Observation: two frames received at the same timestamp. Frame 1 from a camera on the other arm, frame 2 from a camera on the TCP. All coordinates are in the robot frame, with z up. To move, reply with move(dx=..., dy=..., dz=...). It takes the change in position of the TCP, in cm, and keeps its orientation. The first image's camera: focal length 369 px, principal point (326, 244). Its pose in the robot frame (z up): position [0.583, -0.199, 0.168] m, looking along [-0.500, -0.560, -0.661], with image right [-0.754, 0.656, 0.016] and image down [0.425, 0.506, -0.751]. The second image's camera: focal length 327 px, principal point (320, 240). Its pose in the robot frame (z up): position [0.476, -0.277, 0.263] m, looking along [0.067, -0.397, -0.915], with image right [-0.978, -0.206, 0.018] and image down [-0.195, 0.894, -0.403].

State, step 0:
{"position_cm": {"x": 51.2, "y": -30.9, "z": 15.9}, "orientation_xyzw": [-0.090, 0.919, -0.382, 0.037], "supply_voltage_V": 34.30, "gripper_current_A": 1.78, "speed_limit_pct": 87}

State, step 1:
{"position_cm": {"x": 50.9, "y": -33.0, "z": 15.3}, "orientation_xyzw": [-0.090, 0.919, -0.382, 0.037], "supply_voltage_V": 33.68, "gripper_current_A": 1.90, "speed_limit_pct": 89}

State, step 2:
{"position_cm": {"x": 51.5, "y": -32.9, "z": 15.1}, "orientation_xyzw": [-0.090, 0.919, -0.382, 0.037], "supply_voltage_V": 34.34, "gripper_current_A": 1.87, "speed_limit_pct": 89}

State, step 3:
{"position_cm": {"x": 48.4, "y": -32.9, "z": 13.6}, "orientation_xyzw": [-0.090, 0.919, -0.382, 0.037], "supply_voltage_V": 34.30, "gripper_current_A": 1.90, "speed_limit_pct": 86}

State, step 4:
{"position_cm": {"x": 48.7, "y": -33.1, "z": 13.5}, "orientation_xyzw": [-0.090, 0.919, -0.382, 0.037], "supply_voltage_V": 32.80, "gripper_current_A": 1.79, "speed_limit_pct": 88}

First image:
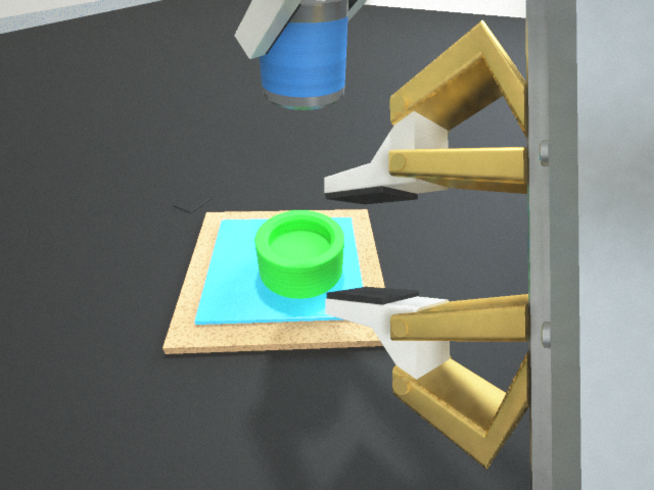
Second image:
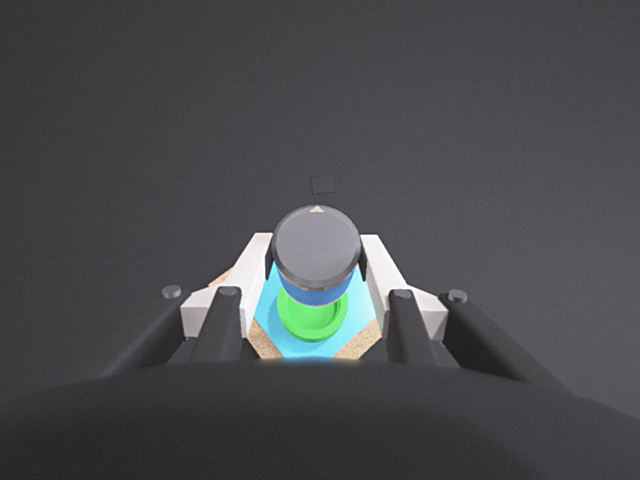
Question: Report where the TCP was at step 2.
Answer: {"x": 51.5, "y": -32.9, "z": 15.1}

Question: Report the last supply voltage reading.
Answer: 32.80 V

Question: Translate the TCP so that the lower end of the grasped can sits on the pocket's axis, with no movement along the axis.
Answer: move(dx=0.2, dy=-0.4, dz=0.0)
